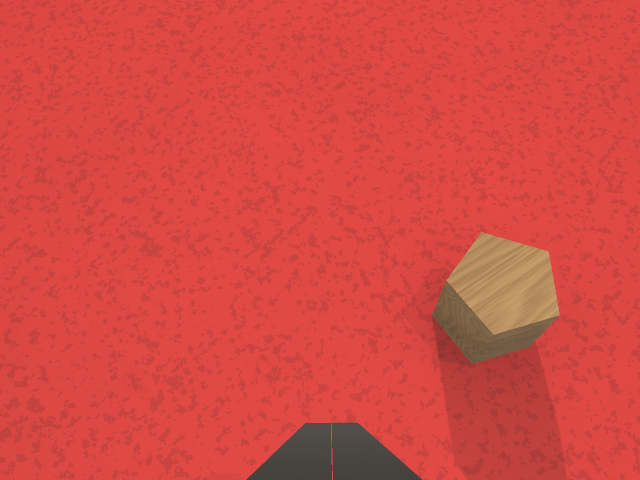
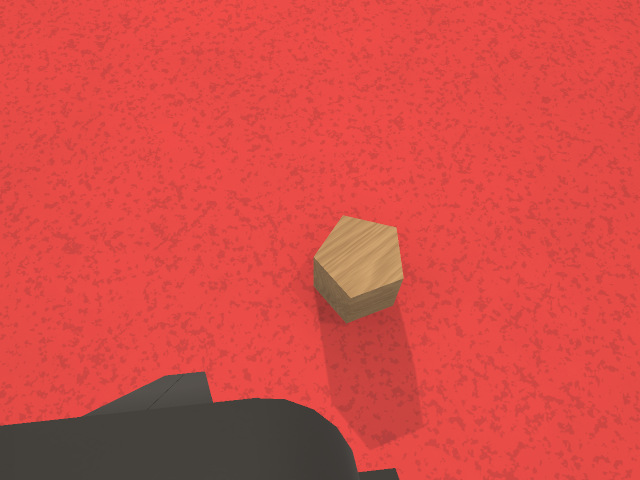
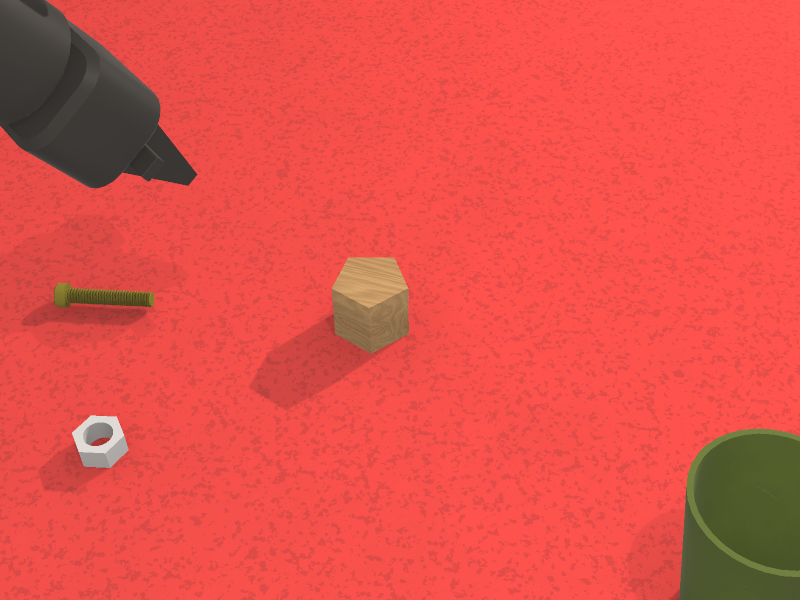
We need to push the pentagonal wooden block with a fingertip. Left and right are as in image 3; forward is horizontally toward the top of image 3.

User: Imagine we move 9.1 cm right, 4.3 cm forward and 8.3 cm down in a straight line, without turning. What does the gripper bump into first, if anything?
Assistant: Nothing
